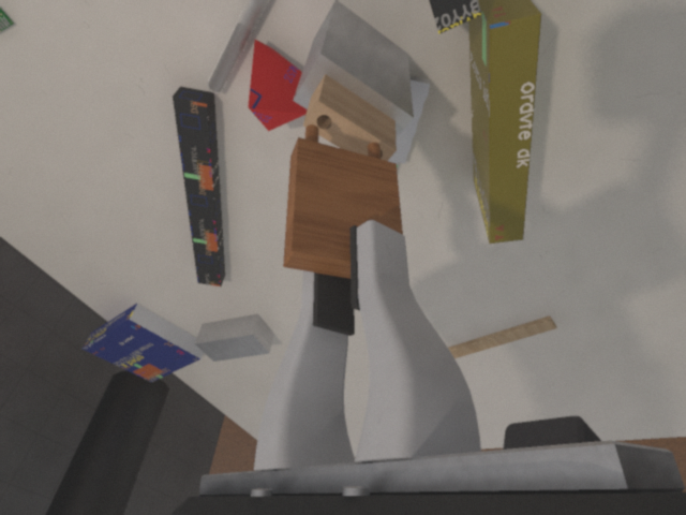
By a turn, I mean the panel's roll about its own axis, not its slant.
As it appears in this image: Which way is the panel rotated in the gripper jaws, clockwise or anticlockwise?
Anticlockwise
